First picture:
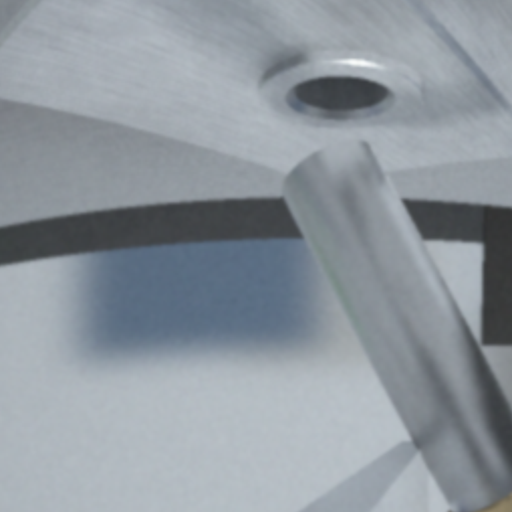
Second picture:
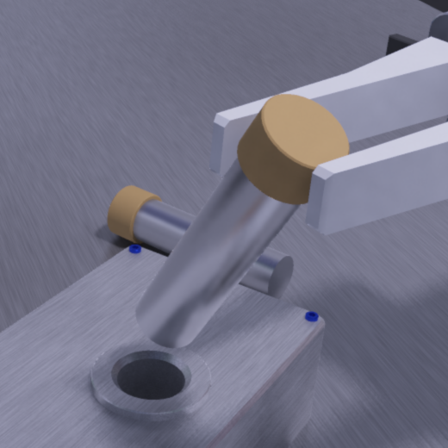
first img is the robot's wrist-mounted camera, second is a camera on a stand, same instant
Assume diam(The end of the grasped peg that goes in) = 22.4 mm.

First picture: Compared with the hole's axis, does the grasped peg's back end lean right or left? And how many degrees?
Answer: Right, 27°
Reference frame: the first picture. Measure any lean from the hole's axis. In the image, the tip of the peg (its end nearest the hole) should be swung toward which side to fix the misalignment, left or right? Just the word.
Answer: right
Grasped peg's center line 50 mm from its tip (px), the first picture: (428, 361)
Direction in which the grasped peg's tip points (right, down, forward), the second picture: [-0.44, 0.63, 0.64]
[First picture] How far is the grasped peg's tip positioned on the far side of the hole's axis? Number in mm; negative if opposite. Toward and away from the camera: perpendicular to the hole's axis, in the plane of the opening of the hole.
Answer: -4.7
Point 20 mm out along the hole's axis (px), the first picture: (334, 175)
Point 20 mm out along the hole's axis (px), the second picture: (155, 323)
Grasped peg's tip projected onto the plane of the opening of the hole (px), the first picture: (333, 91)
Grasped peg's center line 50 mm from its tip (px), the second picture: (231, 231)
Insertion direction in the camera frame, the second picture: [-0.11, 0.92, 0.39]
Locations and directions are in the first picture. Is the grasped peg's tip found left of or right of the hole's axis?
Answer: Left
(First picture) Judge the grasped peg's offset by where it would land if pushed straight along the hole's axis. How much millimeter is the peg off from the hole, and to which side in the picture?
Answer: 1.8 mm to the left
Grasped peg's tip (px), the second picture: (167, 317)
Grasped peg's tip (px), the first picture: (326, 170)
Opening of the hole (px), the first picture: (340, 99)
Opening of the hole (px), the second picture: (151, 374)
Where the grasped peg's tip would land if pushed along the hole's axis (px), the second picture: (162, 368)
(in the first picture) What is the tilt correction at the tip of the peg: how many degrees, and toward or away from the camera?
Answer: 11° toward the camera
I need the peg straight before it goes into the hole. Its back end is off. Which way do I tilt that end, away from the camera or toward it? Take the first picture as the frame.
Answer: Away from the camera.
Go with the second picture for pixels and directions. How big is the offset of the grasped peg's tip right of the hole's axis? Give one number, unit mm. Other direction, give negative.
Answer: 3.6
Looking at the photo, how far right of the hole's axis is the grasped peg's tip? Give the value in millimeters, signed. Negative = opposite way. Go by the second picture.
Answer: 3.6
